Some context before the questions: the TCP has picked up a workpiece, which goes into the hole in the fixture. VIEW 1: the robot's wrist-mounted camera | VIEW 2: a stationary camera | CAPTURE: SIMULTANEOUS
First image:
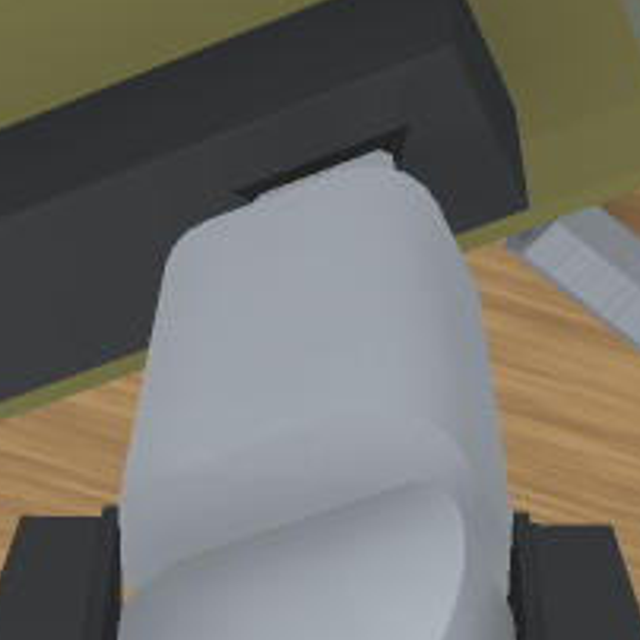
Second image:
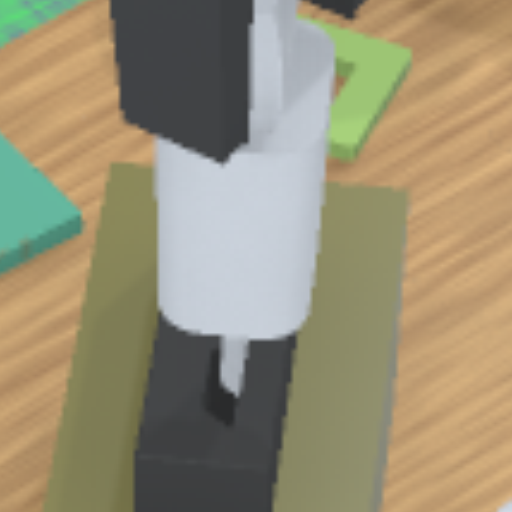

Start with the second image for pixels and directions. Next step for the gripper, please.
Shift the workpiece 1.8 mm to the left. Then slide it straight in.

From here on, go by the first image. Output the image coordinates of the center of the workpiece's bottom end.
[325, 182]

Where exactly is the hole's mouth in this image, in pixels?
[329, 178]

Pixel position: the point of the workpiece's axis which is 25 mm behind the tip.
[322, 316]

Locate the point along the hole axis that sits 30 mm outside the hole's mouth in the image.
[328, 340]

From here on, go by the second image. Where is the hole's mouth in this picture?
[223, 380]

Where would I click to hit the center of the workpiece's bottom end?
[234, 366]

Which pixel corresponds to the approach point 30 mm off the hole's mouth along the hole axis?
[226, 246]

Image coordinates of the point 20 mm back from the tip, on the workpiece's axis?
[238, 276]

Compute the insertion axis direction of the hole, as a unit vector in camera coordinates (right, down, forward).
[0.03, 0.69, 0.72]

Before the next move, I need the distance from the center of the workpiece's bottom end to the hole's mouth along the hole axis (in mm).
3.9

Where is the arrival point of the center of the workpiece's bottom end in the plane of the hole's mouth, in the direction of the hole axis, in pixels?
[234, 383]

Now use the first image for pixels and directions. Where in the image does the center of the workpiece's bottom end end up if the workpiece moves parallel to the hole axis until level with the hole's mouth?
[325, 163]
